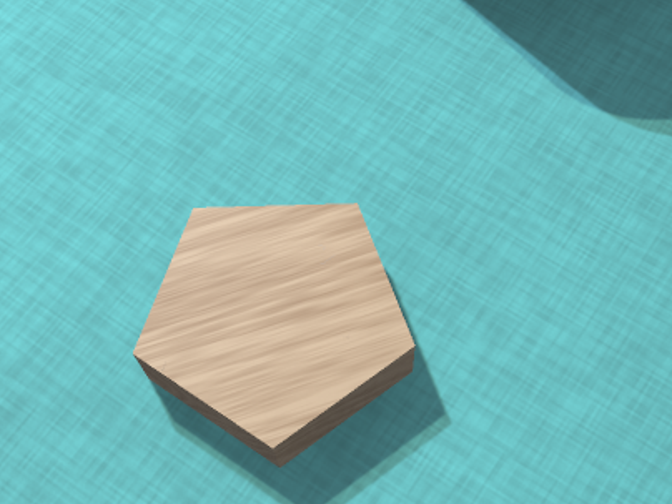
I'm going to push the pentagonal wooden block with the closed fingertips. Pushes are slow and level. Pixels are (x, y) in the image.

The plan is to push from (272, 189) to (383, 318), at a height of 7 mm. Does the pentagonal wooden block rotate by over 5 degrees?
Yes
